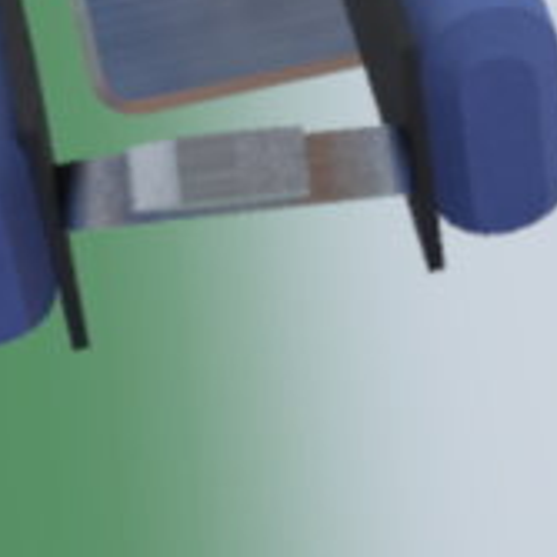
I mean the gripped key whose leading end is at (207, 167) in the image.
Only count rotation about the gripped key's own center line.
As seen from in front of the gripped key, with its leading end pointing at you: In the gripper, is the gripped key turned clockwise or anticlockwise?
clockwise
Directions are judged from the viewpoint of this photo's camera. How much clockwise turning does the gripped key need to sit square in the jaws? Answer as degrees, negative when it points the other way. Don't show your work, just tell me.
-6
